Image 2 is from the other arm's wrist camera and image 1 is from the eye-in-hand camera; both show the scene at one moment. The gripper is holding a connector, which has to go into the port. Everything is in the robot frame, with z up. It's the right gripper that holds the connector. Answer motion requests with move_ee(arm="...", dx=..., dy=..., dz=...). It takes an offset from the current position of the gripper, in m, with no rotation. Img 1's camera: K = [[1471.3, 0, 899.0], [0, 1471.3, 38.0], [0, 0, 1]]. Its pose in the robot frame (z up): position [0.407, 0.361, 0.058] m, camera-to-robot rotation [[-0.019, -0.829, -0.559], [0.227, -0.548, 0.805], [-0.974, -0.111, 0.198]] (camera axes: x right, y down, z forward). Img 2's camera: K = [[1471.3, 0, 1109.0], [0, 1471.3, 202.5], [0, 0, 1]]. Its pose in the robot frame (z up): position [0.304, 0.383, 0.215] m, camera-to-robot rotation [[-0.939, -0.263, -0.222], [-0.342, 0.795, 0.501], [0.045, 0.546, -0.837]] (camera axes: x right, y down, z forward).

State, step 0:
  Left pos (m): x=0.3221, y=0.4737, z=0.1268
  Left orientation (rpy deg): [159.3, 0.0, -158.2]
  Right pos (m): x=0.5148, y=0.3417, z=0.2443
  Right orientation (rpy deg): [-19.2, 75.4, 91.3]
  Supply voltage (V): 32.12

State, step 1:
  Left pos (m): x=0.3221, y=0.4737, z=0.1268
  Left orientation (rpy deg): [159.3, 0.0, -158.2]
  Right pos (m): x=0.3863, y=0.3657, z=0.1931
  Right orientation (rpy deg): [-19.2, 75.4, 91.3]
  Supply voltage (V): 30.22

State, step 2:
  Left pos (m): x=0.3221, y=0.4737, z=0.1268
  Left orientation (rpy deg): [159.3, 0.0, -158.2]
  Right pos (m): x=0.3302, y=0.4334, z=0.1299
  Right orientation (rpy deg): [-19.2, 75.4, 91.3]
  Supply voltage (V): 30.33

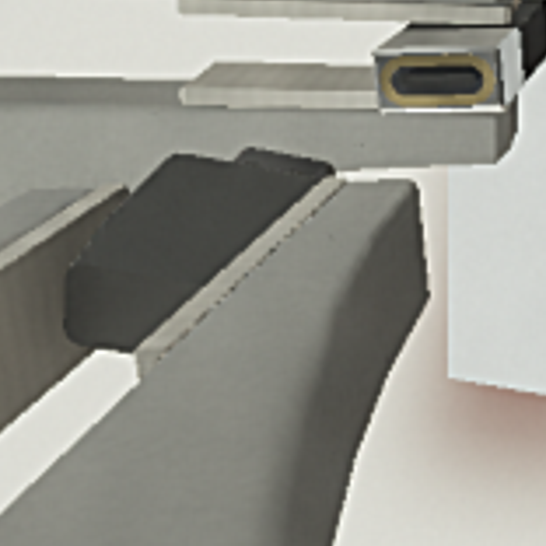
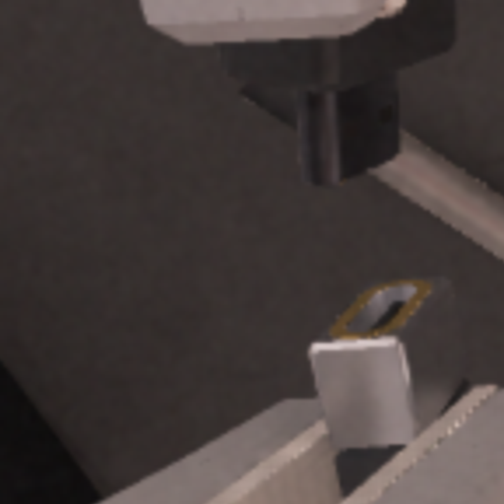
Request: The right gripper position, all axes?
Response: x=0.3302, y=0.4334, z=0.1299
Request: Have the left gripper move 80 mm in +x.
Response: move_ee(arm="left", dx=0.0800, dy=0.0000, dz=0.0000)
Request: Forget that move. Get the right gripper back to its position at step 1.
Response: move_ee(arm="right", dx=0.0561, dy=-0.0677, dz=0.0632)
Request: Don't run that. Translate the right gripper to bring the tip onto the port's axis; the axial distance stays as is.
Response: move_ee(arm="right", dx=0.0034, dy=0.0036, dz=-0.0087)
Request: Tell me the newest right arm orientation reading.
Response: [-19.2, 75.4, 91.3]
